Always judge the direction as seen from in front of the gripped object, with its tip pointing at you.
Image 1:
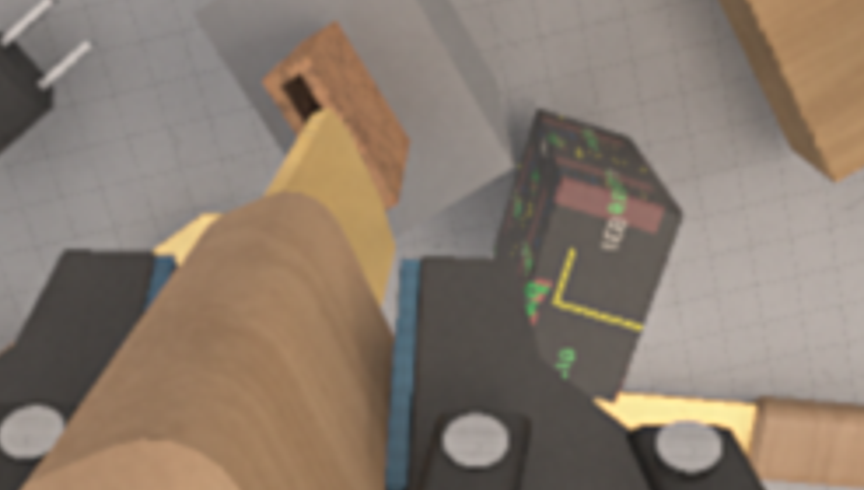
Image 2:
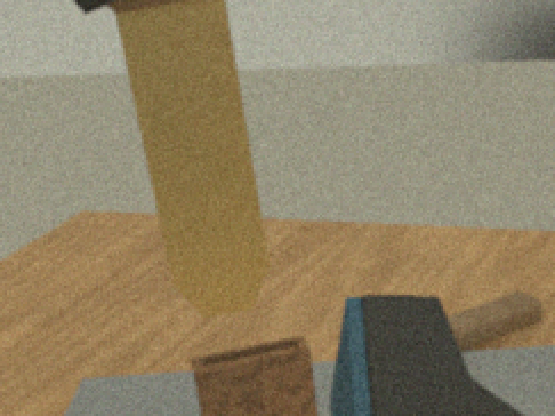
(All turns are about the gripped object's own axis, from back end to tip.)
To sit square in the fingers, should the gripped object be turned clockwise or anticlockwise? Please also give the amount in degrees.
anticlockwise, 25°
